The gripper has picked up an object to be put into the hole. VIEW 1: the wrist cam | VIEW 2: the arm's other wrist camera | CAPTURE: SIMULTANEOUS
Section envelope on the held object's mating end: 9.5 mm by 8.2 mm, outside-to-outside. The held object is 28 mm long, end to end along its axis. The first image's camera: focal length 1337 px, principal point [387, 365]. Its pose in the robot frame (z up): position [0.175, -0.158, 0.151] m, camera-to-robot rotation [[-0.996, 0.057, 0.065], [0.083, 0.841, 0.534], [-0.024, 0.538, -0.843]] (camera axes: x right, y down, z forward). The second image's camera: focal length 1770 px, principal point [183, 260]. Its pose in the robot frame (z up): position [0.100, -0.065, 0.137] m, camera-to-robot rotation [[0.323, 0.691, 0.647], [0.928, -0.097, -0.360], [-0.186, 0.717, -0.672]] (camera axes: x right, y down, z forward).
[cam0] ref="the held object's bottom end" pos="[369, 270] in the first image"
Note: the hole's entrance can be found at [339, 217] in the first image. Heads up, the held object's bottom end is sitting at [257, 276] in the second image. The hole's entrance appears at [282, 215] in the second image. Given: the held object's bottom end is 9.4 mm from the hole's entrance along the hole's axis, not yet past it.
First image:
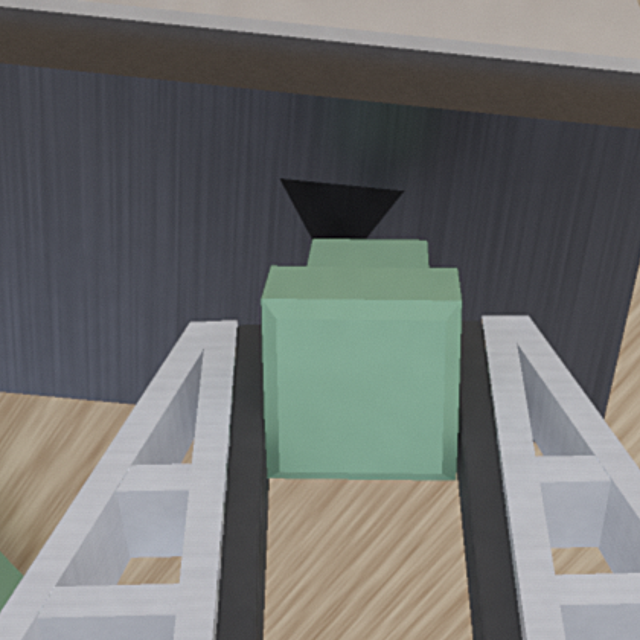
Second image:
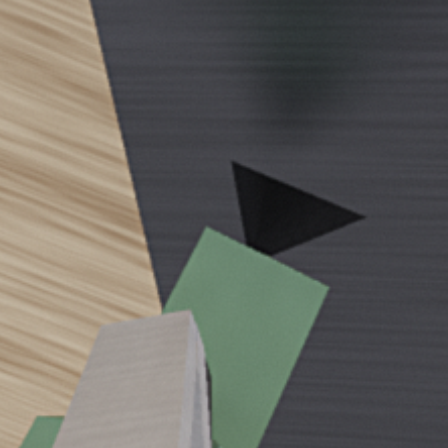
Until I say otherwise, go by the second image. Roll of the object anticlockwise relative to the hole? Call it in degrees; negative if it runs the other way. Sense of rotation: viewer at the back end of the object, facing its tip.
5

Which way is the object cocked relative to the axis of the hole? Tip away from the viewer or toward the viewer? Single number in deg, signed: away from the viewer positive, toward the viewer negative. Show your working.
If it were straight, the object would be seen about 48° from end-on
It's seen about 52° from end-on
Its back end leans 52 - 48 = 4° away from the viewer, so its tip points toward the viewer
Answer: -4

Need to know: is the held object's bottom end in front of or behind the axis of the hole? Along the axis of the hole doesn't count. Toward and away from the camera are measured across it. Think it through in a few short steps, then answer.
The second image: tip at [257, 276], hole at [282, 215]
The first image: tip at [369, 270], hole at [339, 217]
Let g be the gap along the axis, d the offset away from the second image's camera, and s the offset to the right in the second image
s ≈ -0.8 mm
In the second image it looks 4.6 mm out along the axis: 0.71 g + 0.7 d = 4.6
In the first image it looks 3.1 mm across the axis (right is positive): -0.97 d - 0.23 s = 3.1
Solving: g = 9.4 mm, d = -3.0 mm
Answer: In front
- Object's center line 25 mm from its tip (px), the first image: [361, 382]
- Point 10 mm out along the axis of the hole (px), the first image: [332, 270]
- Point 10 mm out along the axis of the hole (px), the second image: [261, 312]
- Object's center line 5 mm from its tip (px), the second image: [232, 328]
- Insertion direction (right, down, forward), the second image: [0.19, -0.72, 0.67]
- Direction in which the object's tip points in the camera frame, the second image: [0.37, -0.70, 0.61]
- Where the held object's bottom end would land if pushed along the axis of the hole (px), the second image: [277, 185]
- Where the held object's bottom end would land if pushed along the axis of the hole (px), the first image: [373, 220]
